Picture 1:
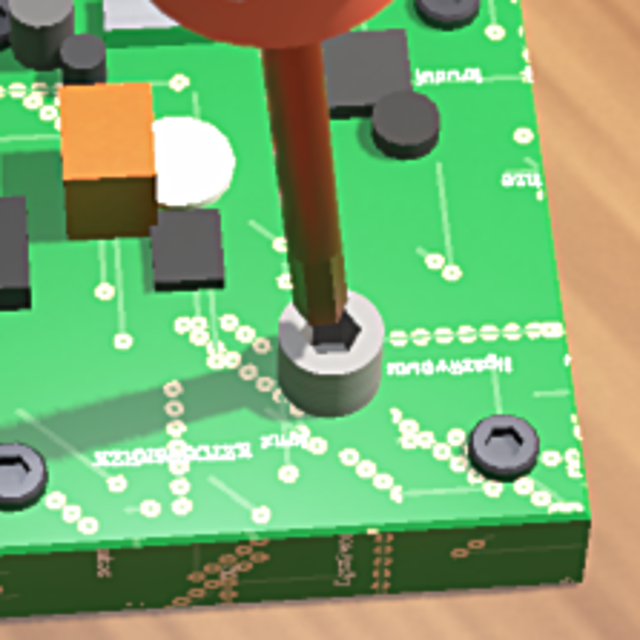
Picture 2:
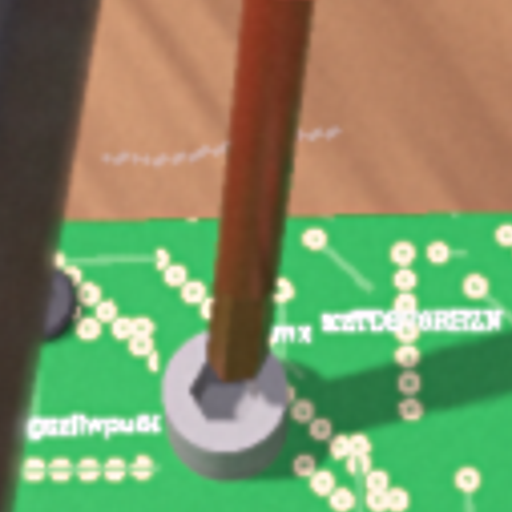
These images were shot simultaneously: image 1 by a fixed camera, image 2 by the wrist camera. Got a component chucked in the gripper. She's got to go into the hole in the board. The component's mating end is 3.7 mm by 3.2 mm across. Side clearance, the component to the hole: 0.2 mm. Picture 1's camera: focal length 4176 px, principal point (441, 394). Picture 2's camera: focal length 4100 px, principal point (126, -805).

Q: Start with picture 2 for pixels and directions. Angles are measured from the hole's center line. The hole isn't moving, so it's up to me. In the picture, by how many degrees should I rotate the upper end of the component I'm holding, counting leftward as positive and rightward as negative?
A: 5°
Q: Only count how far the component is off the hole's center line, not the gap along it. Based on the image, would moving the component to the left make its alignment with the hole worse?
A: No
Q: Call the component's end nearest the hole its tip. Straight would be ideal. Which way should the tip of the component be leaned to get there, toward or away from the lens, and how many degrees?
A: Away from the lens, 8°
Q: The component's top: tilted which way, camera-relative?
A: Away from the camera.
